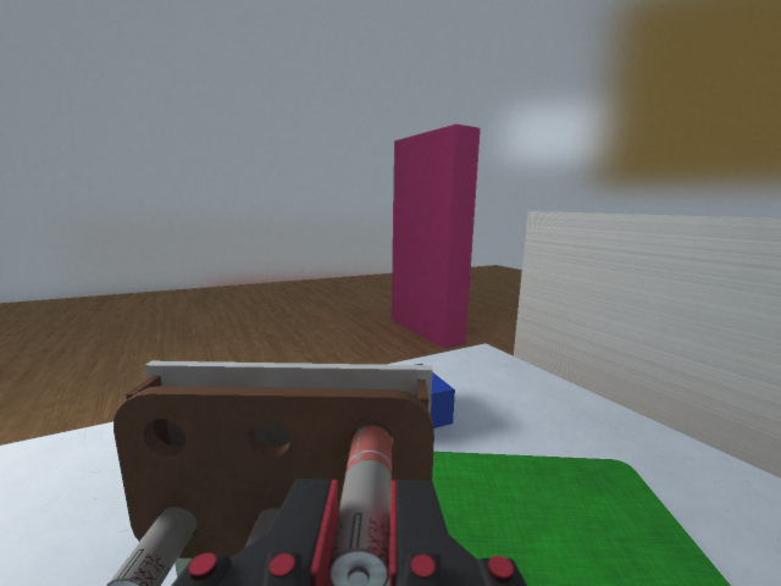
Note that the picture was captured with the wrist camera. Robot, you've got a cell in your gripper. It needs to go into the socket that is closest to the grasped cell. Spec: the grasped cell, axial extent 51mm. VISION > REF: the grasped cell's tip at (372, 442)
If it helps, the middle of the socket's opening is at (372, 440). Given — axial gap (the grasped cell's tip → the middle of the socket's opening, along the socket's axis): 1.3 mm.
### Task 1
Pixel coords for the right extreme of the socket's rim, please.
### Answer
(393, 442)

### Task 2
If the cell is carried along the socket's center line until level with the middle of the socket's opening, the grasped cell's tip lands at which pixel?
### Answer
(372, 440)

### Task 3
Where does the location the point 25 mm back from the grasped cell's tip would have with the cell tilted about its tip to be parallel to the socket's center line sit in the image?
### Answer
(366, 494)

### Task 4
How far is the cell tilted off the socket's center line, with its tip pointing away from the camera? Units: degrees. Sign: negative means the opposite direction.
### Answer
0

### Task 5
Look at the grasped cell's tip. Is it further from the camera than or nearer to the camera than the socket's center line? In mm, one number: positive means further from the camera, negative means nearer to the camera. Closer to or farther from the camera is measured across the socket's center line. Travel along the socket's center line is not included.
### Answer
0
